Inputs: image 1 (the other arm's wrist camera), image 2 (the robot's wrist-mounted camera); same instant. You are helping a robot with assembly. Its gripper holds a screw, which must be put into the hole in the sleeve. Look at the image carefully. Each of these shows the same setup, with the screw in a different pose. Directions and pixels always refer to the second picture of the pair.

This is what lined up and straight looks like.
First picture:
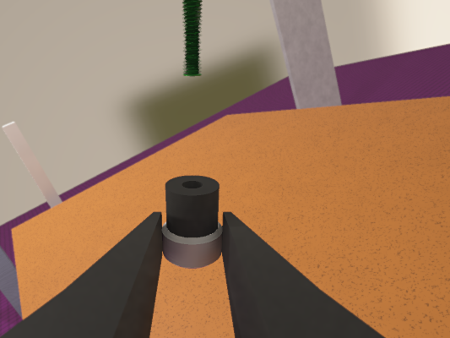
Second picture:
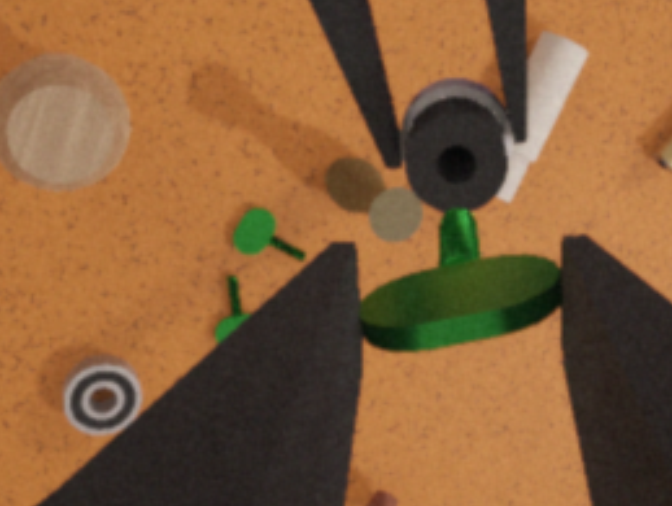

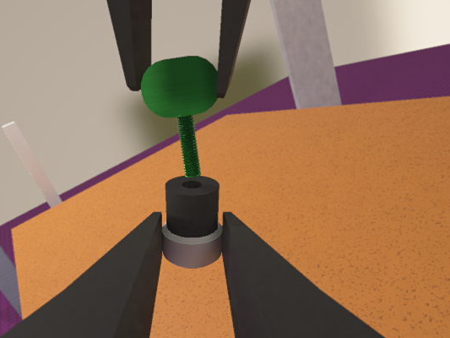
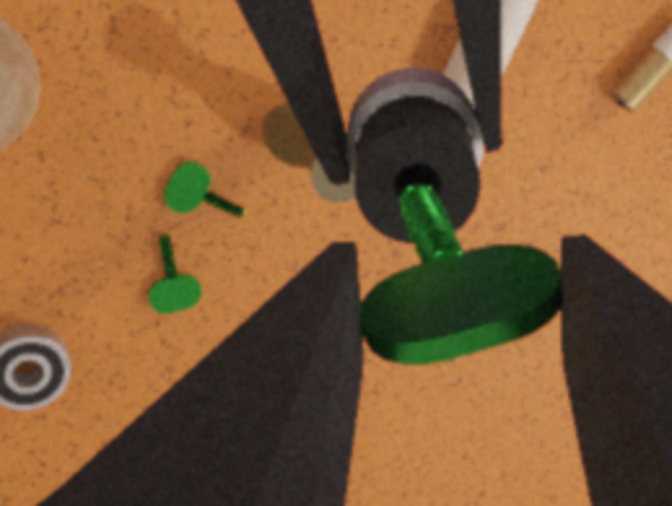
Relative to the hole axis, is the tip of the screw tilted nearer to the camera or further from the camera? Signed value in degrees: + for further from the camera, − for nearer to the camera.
-3.7

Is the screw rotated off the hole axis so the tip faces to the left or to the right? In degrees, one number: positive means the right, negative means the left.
-8.4

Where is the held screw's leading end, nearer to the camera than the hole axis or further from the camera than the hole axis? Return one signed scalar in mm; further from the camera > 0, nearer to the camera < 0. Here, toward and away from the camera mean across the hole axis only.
1.2

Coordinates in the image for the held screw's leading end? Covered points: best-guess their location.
(418, 202)

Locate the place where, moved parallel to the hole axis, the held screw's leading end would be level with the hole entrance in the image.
(417, 195)

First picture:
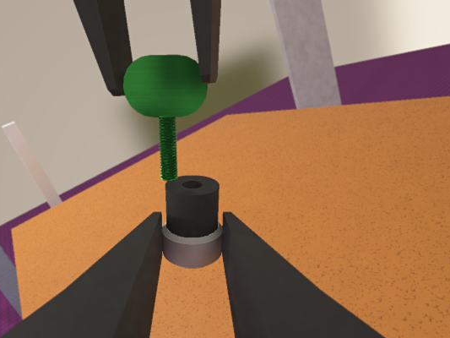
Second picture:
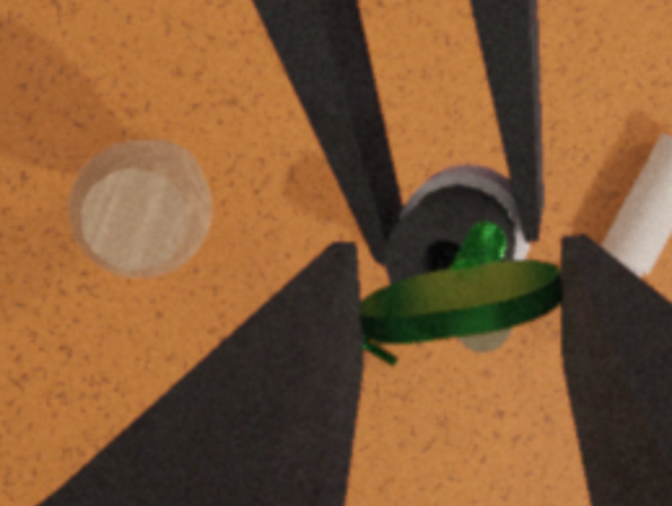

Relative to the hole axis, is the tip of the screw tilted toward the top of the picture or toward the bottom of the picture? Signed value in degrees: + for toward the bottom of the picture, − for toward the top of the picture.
-1.7

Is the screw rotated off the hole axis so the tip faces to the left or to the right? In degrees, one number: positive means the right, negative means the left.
-0.8

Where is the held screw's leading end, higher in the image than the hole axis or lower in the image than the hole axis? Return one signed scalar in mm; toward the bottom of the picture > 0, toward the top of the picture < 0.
-3.9

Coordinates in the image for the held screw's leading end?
(486, 240)

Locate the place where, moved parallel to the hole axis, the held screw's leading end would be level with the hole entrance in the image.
(489, 235)

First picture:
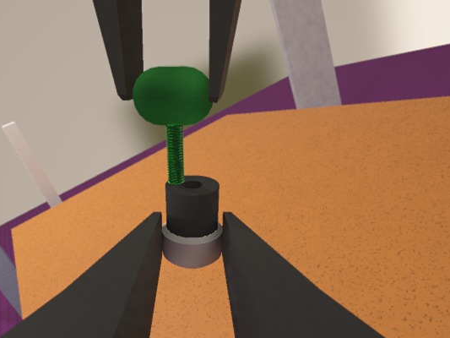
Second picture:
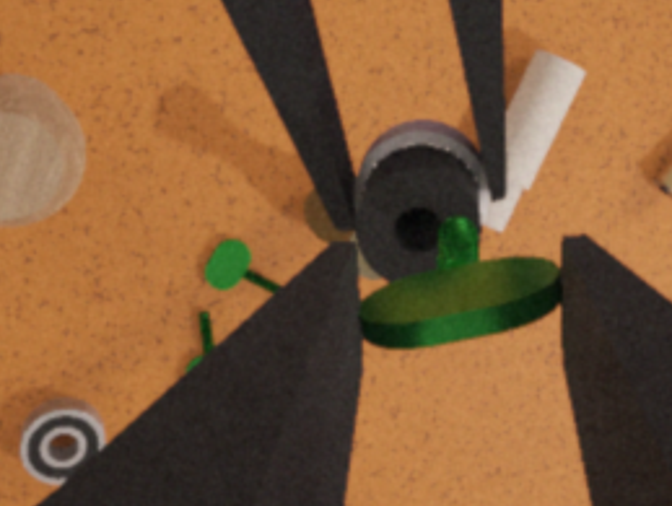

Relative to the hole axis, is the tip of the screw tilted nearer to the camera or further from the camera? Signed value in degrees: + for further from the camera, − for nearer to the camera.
2.1

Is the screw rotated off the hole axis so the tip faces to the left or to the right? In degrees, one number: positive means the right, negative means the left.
0.1

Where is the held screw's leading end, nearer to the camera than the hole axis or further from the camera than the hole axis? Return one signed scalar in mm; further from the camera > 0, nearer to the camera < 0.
0.3

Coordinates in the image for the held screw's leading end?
(458, 234)

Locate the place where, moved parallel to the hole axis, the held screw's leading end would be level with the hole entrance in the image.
(458, 234)
